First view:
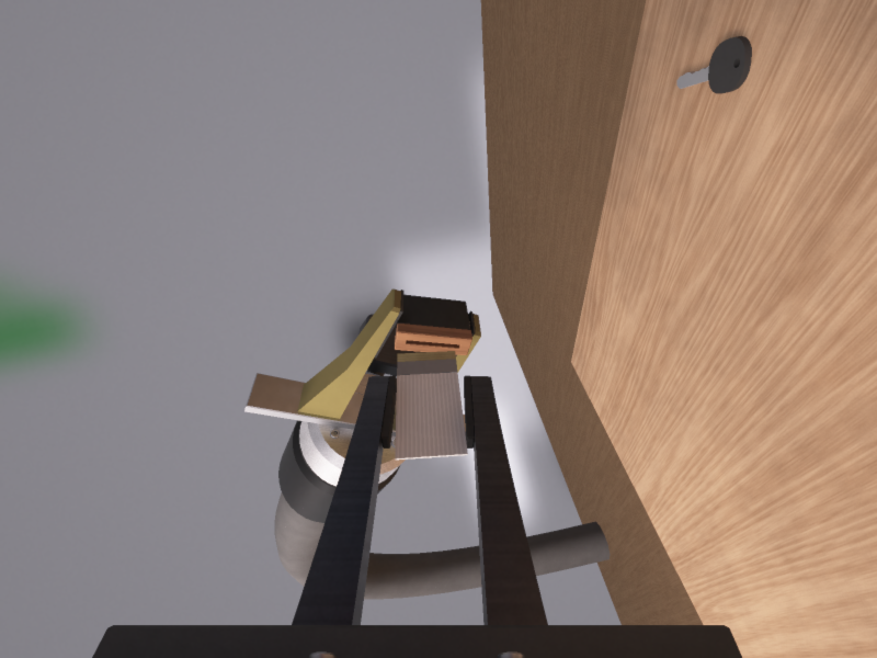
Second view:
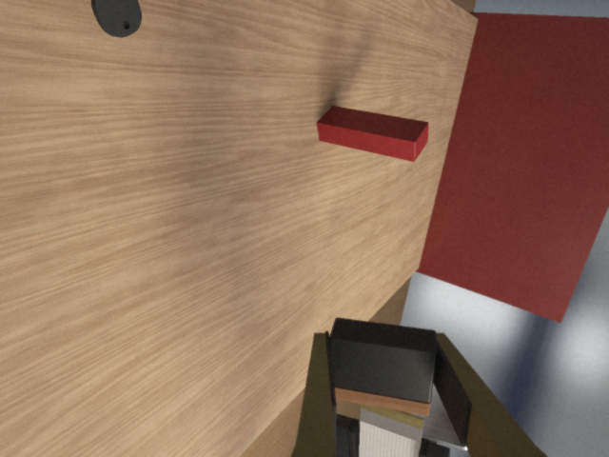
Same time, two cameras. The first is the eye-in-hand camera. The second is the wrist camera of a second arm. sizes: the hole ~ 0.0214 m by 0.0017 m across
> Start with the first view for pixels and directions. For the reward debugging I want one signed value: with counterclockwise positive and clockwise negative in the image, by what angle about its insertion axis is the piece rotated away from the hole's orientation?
11°
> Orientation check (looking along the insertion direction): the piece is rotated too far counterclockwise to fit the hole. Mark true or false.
True
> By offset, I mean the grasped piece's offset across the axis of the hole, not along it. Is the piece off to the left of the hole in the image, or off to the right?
It's off to the left.
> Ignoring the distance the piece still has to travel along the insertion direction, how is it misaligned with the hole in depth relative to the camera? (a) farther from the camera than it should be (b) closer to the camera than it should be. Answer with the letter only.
b
